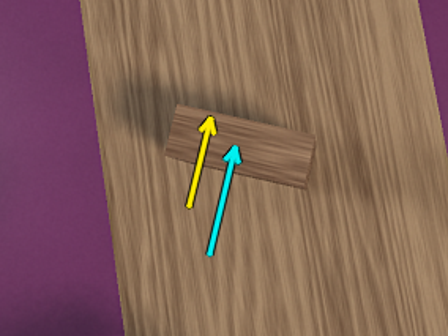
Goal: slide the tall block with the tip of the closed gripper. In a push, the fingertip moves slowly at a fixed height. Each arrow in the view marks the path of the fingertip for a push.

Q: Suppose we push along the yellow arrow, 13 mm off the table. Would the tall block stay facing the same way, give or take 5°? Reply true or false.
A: false
